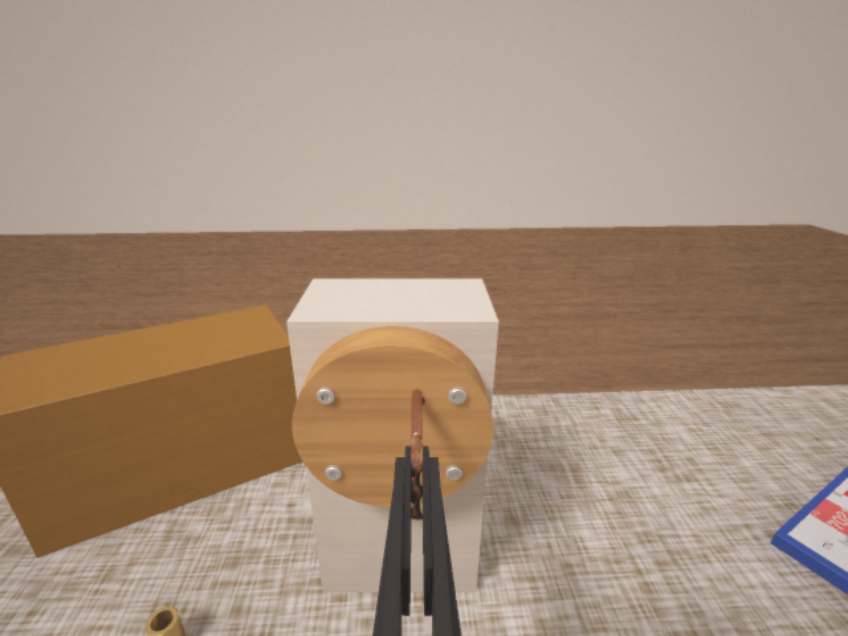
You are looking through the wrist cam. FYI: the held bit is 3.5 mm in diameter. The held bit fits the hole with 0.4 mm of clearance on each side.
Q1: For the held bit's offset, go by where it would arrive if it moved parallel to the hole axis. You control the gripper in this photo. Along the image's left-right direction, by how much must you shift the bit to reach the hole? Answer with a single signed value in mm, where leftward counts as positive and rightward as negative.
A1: -1 mm
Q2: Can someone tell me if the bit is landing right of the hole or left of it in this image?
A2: It's landing left of it.
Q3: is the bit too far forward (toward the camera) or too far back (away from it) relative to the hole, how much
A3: too far forward, 4 mm
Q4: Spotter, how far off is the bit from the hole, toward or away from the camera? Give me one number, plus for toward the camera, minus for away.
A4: +4 mm
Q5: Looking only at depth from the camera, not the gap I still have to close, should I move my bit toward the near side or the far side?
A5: Toward the far side.
